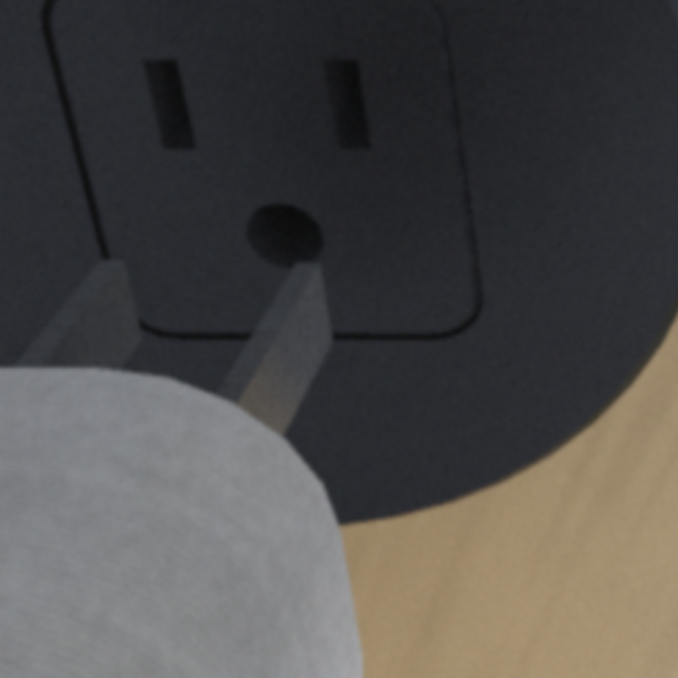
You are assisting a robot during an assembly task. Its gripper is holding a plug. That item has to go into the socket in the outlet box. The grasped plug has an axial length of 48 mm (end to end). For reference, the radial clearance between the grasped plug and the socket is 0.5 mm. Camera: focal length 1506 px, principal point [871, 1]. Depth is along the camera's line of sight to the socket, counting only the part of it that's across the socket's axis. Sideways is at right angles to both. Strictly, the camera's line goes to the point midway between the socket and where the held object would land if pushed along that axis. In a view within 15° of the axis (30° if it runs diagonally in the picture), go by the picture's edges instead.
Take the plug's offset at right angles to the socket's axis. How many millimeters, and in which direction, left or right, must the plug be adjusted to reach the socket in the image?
5.2 mm, left
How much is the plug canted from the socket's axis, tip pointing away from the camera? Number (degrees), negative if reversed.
0
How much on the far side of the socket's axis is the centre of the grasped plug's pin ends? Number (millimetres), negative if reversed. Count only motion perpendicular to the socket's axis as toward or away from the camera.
+6.1
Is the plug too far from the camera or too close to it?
Too far from the camera, by 6.1 mm.
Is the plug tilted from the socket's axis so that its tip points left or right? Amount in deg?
0°
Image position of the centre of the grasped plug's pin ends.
[233, 360]
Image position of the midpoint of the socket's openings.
[271, 167]
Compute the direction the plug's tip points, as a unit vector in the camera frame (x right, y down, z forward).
[0.00, -0.42, 0.91]
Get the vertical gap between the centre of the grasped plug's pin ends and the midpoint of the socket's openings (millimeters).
11.9 mm
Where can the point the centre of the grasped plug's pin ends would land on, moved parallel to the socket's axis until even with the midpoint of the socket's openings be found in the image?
[296, 259]
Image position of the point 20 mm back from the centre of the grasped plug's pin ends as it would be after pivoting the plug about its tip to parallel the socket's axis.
[89, 589]
